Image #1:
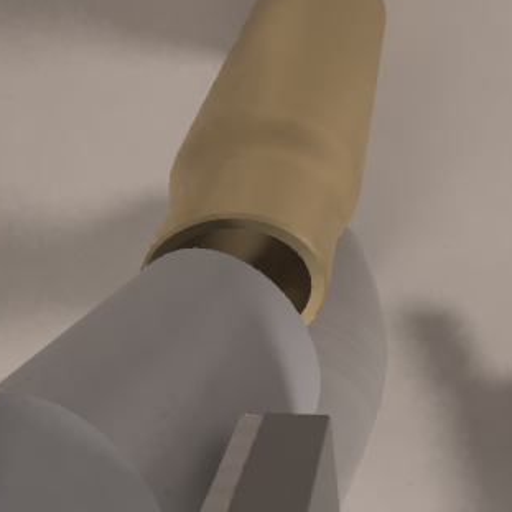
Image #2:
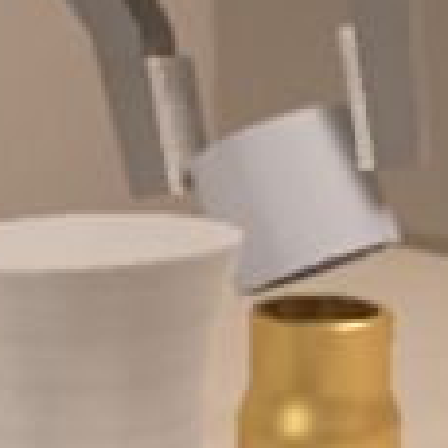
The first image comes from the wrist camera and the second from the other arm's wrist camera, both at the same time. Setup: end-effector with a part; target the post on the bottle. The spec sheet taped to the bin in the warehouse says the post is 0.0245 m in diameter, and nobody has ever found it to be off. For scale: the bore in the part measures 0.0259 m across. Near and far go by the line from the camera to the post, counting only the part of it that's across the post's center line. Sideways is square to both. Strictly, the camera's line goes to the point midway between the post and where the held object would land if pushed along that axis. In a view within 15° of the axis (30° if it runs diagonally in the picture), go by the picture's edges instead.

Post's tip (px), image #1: (235, 287)
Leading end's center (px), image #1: (223, 349)
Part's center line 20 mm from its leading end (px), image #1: (88, 491)
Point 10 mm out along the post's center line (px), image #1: (214, 353)
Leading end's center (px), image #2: (319, 268)
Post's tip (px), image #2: (321, 308)
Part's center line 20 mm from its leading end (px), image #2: (276, 157)
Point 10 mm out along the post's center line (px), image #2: (322, 250)
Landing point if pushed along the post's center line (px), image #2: (319, 311)
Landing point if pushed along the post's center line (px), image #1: (237, 302)
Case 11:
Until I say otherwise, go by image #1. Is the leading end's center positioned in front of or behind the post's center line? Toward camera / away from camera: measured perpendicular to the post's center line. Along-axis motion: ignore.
Behind
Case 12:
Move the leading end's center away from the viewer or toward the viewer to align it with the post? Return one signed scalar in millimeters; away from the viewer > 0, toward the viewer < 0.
-2.5
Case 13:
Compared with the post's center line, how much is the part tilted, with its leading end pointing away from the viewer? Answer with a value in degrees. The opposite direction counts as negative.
0.8
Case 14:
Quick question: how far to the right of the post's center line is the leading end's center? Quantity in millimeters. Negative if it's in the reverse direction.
1.0
